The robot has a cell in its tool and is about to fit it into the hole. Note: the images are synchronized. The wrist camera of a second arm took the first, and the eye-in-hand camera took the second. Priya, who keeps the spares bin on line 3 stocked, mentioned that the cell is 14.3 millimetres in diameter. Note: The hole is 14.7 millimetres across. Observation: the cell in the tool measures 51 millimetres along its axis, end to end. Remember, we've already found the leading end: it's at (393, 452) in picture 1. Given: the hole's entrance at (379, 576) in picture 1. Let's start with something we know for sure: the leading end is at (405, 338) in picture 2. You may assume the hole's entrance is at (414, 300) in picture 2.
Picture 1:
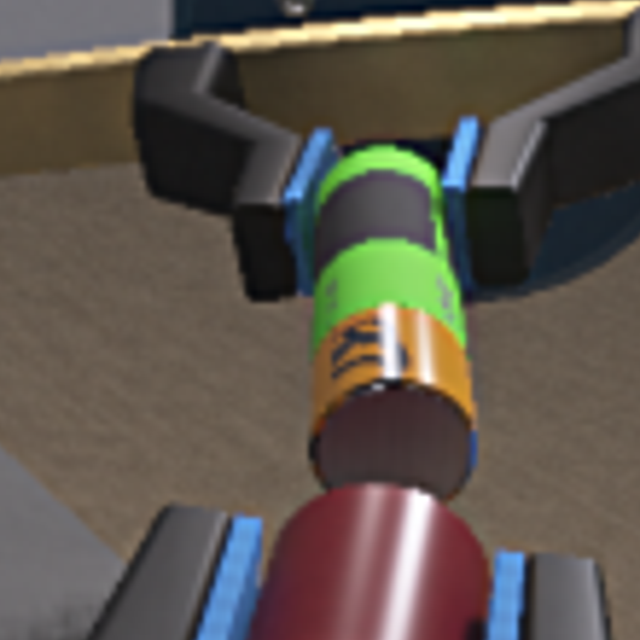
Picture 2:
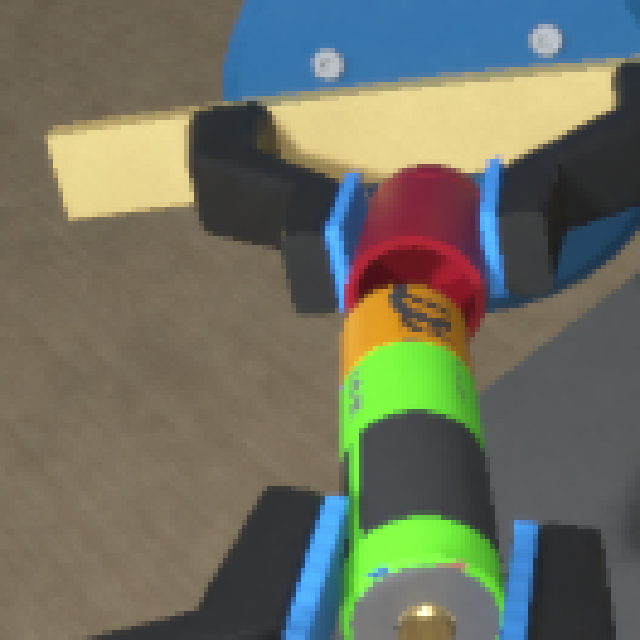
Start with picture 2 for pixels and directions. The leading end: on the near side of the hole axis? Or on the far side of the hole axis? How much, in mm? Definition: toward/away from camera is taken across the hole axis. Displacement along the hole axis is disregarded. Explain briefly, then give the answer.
Picture 2: leading end at (405, 338), hole at (414, 300)
Picture 1: leading end at (393, 452), hole at (379, 576)
Let g be the gap along the axis, d the offset away from picture 2's camera, and s the offset to the right in picture 2
s ≈ -0.2 mm
In picture 2 it looks 4.5 mm out along the axis: 0.47 g + 0.88 d = 4.5
In picture 1 it looks 10.5 mm out along the axis: 0.61 g - 0.73 d - 0.32 s = 10.5
Solving: g = 14.2 mm, d = -2.5 mm
So: 2.5 mm to the near side

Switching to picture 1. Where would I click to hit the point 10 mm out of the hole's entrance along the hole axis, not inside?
(393, 504)

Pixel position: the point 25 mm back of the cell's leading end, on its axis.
(386, 314)

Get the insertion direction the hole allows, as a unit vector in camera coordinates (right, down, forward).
[-0.11, 0.55, -0.82]

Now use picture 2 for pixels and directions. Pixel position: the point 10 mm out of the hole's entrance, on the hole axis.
(406, 339)

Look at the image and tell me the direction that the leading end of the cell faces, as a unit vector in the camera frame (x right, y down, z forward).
[-0.03, -0.55, 0.83]

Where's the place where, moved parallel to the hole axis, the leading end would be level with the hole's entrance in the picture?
(417, 282)

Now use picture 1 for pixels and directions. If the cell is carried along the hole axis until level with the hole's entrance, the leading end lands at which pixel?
(373, 551)
